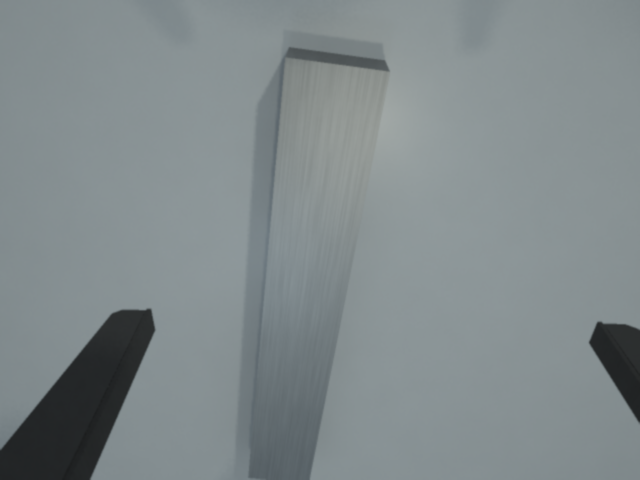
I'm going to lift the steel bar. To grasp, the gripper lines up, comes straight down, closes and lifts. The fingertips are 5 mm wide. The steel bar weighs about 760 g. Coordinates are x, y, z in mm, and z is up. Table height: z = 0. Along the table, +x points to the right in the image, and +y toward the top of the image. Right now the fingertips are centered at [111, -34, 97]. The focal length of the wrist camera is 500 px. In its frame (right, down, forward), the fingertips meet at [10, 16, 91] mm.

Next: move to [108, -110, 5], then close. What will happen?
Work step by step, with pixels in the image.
Open fingertips: [244, 313] and [435, 318]
Their height above the table: 5 mm
Way in: clear.
The fingers overlap it by 10 mm from their tips.
Width at the pads: 30 mm
Once gripped, the pads press on it head-on.
Weight: about 760 g
Center of mass: [301, 316], 1 mm horizontally from the middle of where it's gripped
The pads can hold that.
Answer: It's held firmly, and lifts cleanly.

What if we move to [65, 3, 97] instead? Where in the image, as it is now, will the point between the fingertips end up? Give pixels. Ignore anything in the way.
[71, 124]

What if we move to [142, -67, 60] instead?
[467, 324]
